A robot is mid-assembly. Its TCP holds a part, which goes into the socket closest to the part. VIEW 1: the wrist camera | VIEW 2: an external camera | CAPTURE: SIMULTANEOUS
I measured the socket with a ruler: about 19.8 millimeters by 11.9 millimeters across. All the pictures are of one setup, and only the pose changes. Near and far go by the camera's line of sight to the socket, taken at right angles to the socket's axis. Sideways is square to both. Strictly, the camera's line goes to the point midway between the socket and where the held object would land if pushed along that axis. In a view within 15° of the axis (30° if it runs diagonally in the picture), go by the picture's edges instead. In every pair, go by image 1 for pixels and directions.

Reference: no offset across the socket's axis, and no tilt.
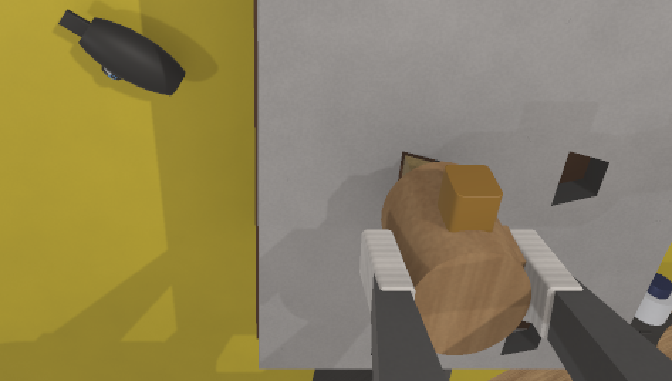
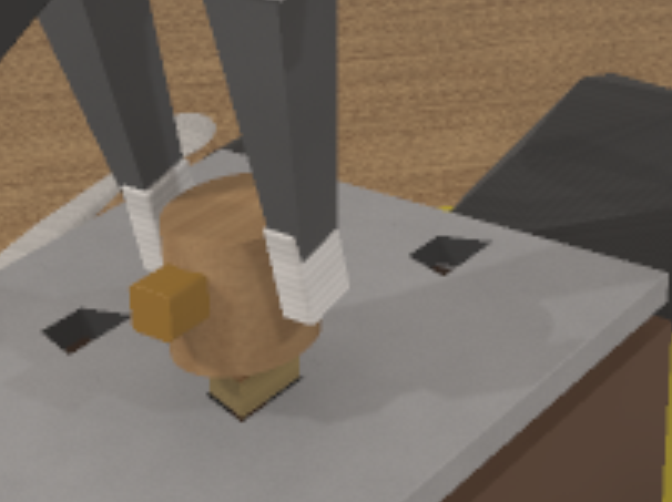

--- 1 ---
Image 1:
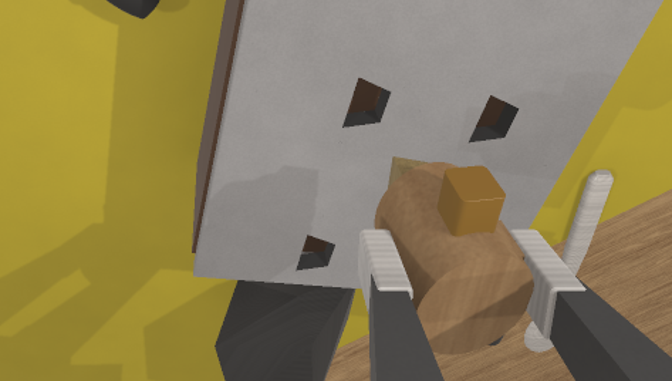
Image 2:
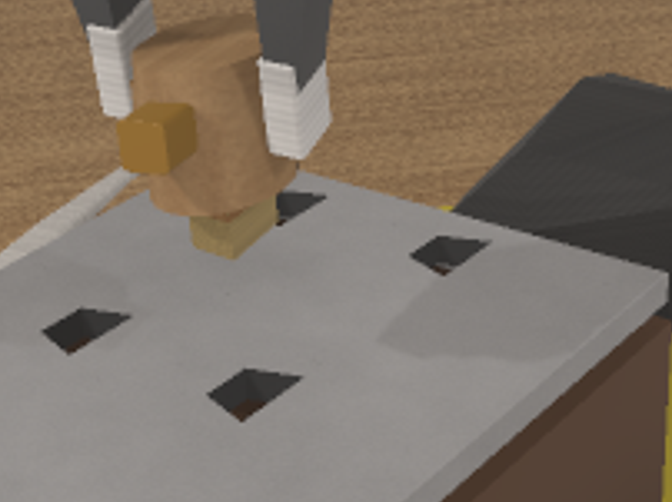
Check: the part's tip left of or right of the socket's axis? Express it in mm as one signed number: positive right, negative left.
2
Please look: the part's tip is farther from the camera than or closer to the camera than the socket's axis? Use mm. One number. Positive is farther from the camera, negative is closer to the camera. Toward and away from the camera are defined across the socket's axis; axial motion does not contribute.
4
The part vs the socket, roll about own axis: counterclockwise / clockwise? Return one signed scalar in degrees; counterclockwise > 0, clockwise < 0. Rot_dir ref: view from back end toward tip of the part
11.0
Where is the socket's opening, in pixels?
(368, 105)

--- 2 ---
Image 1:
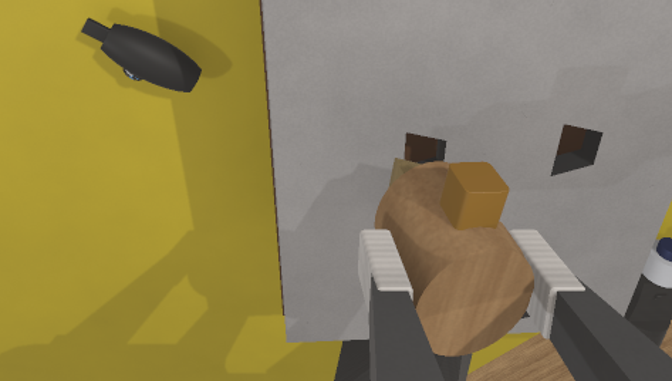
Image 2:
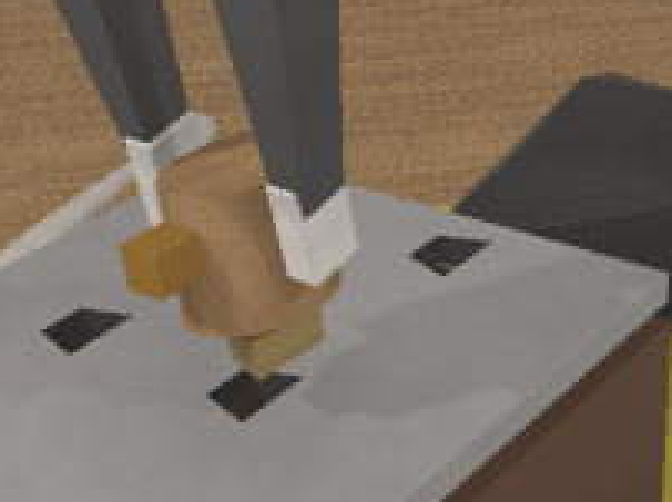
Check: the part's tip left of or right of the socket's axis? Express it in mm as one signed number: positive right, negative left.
-7
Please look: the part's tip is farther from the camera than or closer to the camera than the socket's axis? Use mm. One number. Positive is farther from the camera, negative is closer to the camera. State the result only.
-4
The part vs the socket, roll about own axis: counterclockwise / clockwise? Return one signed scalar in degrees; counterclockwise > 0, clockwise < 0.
-7.2
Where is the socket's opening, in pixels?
(424, 157)

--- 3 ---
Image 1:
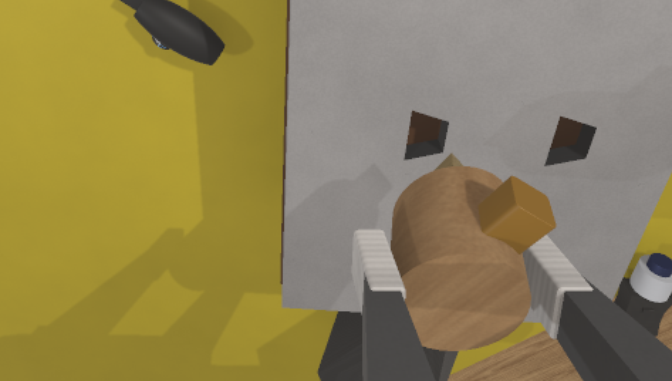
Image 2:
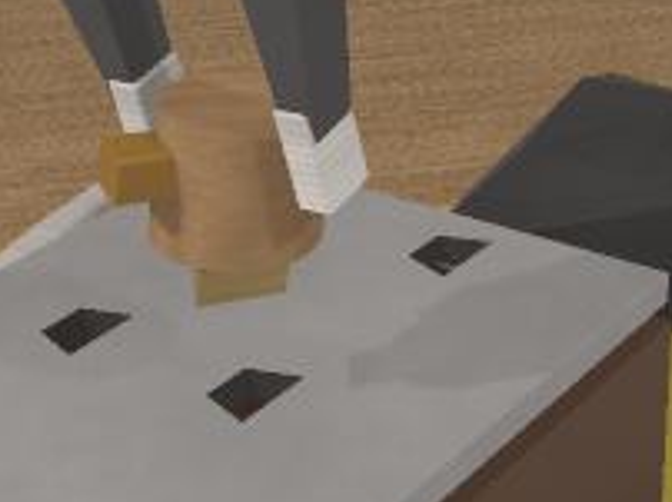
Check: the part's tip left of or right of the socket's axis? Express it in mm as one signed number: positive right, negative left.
1
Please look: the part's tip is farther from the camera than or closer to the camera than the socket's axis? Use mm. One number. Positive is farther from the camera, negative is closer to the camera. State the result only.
-3
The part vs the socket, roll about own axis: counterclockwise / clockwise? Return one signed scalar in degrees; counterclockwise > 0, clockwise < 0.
-27.6
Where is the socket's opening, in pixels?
(426, 136)

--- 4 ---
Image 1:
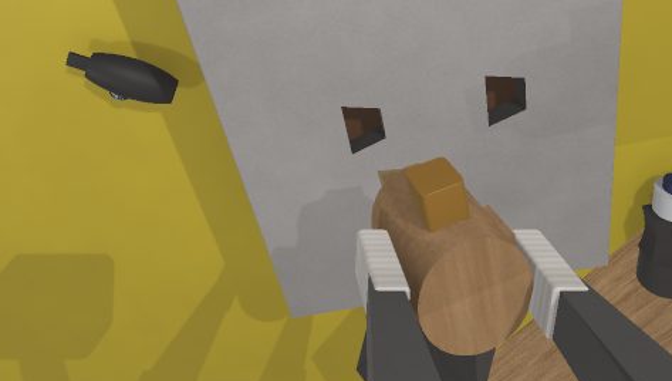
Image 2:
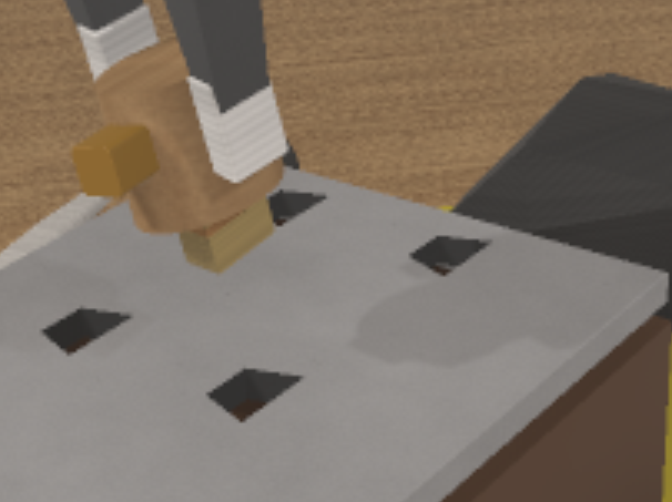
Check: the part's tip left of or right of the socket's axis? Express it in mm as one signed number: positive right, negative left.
5
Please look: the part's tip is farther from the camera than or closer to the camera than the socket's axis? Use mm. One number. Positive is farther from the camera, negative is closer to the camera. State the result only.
2
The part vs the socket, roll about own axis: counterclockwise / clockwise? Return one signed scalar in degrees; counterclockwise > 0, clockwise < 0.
1.8
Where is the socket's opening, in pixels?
(364, 127)
